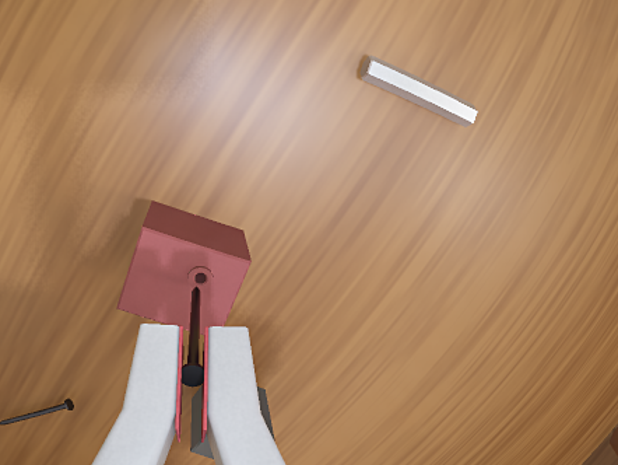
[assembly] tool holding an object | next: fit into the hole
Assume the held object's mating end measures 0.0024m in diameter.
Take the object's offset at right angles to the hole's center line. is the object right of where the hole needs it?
no
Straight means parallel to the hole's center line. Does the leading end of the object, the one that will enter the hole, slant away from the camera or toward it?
away
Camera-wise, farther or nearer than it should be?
Farther
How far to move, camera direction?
2.4 mm toward the camera.
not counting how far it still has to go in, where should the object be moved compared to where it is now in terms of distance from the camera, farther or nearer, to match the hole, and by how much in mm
nearer, 2.4 mm
